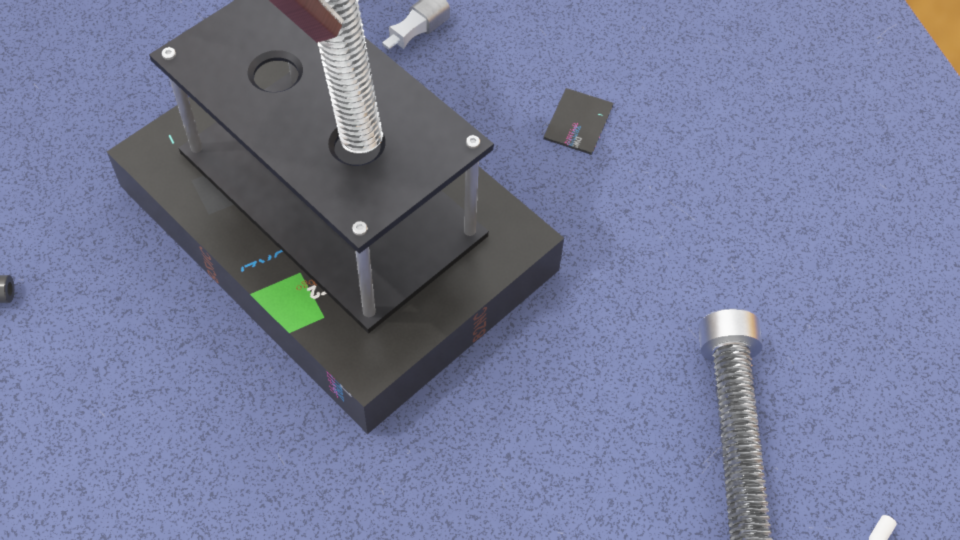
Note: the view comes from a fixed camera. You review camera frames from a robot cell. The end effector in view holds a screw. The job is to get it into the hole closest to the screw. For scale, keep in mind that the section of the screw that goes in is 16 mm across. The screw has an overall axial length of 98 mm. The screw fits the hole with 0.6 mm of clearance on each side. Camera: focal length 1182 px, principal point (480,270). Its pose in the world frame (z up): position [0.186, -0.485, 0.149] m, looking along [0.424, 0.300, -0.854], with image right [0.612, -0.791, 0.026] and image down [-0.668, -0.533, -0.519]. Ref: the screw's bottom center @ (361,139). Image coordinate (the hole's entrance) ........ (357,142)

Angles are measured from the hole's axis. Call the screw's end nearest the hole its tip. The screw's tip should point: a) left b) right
a
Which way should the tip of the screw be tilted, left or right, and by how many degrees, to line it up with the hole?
Left, 4 degrees
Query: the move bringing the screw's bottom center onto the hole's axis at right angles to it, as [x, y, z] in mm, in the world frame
[-1.8, 0.9, 0.0]
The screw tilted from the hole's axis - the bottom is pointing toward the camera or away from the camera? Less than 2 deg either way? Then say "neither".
Toward
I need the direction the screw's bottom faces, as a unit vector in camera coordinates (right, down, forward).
[0.06, 0.60, 0.80]
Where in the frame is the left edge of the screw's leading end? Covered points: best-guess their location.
(342,141)
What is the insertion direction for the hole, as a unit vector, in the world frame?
[0.00, 0.00, -1.00]
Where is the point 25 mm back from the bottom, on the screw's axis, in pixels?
(351,90)
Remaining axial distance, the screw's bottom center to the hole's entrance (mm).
1 mm
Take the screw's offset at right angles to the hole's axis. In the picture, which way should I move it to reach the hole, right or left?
left
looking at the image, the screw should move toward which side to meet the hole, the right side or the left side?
the left side
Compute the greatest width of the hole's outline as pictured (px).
47 px
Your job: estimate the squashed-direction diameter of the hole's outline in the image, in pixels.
37 px
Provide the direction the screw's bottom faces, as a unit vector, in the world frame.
[-0.02, -0.13, -0.99]
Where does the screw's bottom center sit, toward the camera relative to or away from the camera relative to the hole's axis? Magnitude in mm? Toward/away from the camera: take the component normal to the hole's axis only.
Away, 1 mm
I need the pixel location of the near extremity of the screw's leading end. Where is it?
(363,153)
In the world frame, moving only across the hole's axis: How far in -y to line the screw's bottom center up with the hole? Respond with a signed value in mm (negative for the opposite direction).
-1
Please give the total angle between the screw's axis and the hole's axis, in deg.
7 deg
